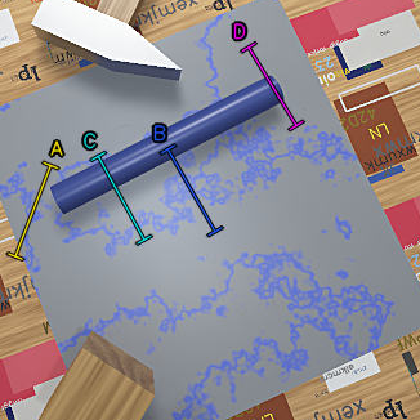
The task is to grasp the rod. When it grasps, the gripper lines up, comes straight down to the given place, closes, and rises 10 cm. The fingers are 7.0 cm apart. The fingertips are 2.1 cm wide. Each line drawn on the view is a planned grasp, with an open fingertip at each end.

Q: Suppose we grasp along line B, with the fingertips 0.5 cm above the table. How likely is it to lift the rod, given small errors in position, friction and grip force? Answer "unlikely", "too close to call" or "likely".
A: unlikely
